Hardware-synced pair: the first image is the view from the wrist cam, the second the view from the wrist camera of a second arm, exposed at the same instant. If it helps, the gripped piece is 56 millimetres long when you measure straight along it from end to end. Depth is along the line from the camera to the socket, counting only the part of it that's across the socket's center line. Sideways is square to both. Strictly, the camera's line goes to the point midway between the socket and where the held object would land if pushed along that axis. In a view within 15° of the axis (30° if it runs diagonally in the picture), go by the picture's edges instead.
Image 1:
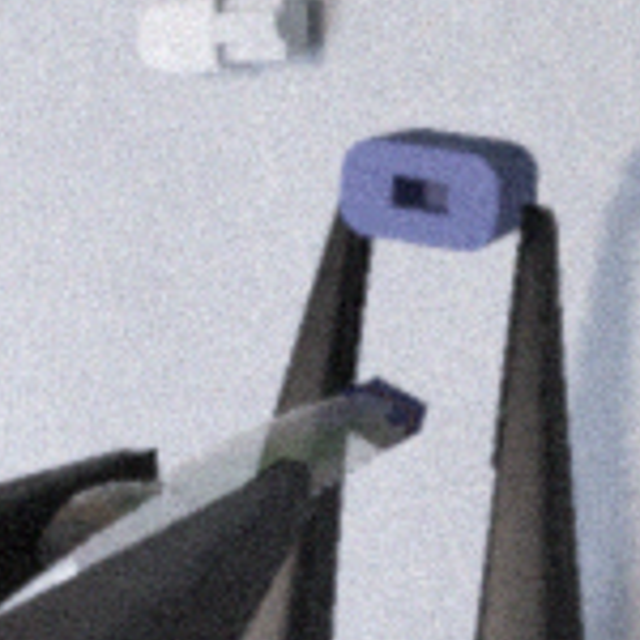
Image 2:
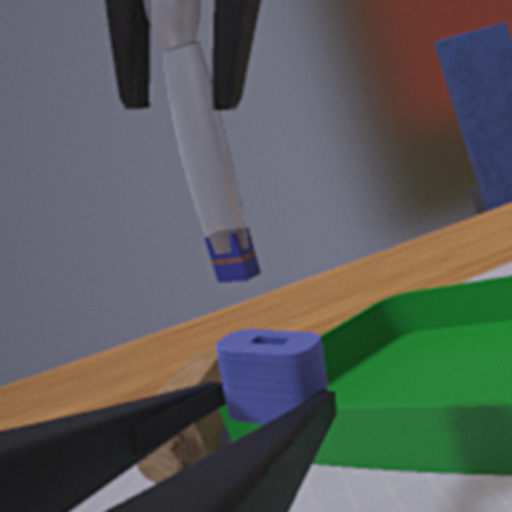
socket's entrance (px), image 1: [419, 195]
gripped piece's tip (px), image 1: [400, 403]
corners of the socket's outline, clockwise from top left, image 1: [392, 173], [450, 183], [447, 216], [390, 206]
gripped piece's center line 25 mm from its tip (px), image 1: [270, 466]
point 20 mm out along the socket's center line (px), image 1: [353, 217]
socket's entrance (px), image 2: [269, 340]
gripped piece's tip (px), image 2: [239, 278]
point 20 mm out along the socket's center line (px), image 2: [257, 244]
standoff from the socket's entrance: 19 mm
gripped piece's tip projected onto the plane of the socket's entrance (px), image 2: [255, 383]
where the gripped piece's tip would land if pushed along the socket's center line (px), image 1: [458, 365]

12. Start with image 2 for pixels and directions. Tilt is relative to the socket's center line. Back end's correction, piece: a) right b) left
a

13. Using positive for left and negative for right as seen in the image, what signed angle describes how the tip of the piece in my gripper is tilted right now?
-10°

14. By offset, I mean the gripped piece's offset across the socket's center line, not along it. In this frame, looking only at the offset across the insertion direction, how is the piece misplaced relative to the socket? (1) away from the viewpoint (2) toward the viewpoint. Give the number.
2

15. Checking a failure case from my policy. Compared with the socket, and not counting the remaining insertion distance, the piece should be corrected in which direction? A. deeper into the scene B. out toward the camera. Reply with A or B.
A

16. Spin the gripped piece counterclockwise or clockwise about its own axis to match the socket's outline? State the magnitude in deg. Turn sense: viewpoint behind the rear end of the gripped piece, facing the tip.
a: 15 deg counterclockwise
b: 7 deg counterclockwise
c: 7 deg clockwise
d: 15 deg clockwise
a

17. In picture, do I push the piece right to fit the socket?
Yes

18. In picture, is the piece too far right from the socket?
No

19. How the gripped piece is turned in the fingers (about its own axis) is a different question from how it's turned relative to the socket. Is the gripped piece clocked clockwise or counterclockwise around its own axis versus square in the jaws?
clockwise

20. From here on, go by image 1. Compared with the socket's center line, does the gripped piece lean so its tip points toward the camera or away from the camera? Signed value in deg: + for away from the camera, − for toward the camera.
-9

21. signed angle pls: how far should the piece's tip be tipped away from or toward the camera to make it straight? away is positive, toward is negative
+9°
